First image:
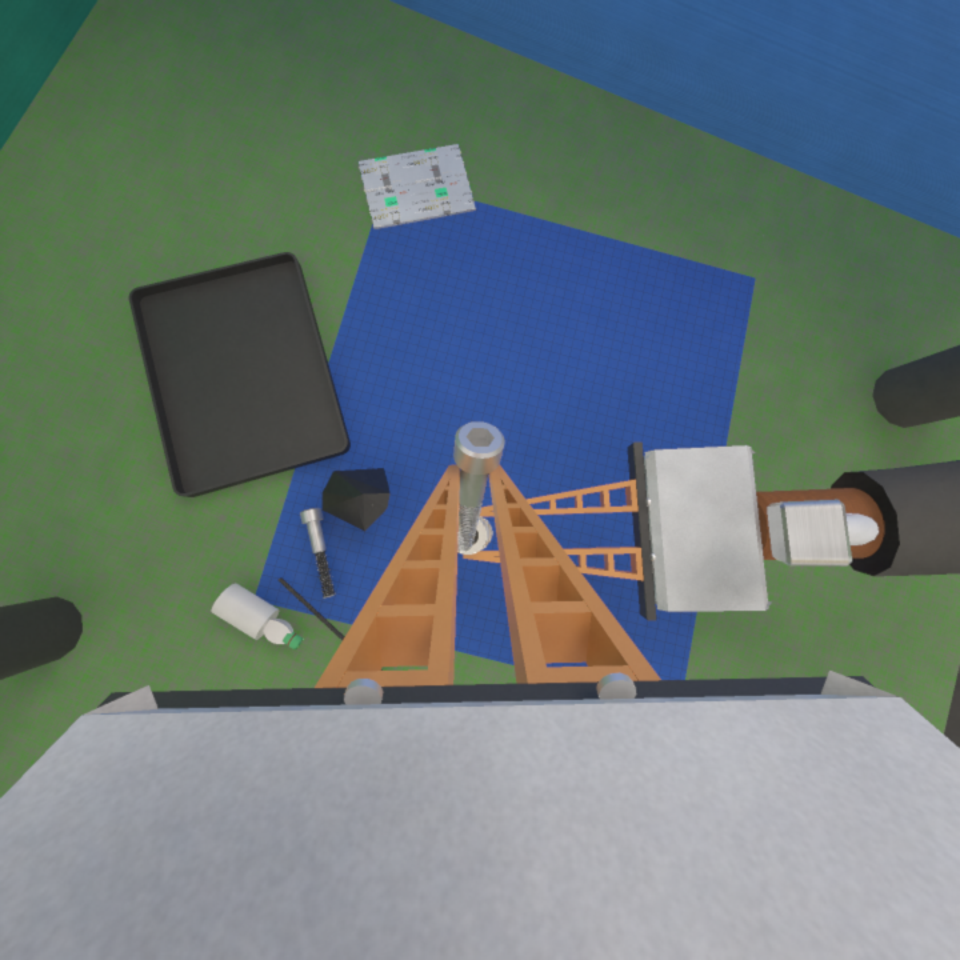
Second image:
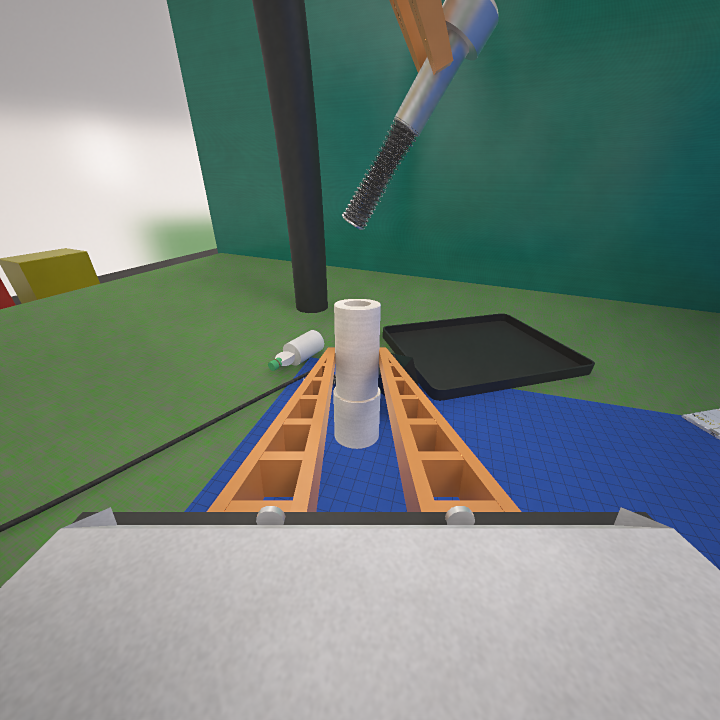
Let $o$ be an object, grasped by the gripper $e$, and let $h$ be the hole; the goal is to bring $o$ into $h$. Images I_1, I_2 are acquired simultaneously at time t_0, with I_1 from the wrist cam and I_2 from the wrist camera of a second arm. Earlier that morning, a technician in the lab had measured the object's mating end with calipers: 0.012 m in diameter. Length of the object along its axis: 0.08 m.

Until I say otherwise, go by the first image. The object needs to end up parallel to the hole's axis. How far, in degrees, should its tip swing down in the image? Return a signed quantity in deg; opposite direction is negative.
-31

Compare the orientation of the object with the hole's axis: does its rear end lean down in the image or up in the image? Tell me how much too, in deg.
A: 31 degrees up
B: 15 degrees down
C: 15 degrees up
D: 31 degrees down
A

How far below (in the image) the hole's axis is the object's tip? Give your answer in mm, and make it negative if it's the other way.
+2.3

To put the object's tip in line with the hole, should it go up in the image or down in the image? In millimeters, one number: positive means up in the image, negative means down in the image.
+2.3

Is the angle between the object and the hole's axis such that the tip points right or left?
left
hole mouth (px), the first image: (467, 535)
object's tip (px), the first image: (462, 541)
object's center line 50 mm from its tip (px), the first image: (472, 484)
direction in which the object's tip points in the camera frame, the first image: [-0.10, 0.61, 0.78]
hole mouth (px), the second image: (357, 303)
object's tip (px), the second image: (352, 222)
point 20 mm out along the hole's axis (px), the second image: (357, 261)
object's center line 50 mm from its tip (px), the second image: (421, 100)
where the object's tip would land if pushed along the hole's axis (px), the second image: (352, 303)
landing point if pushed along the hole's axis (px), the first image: (468, 539)
